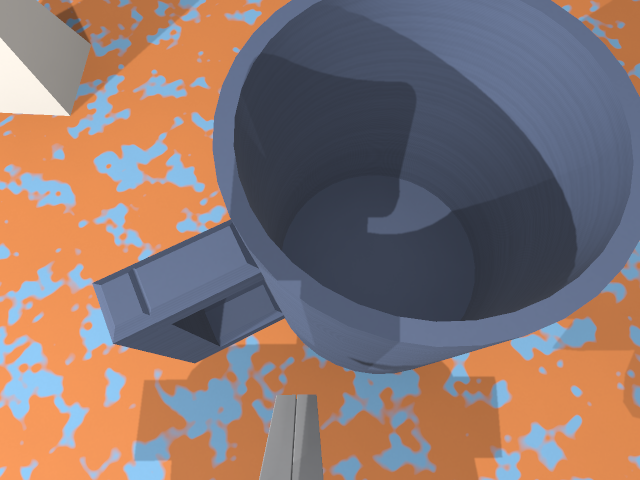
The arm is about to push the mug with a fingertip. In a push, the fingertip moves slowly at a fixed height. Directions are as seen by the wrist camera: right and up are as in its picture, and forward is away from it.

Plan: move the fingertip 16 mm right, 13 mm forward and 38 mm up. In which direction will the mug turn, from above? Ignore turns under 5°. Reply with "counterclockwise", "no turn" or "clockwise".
no turn

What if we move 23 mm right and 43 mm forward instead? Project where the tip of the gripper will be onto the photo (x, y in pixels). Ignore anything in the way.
(375, 364)

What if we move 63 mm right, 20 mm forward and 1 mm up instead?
(539, 385)

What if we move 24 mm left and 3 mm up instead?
(187, 404)

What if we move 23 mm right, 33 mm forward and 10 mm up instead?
(380, 338)

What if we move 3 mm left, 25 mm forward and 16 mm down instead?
(291, 439)

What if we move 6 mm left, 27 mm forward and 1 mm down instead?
(281, 383)
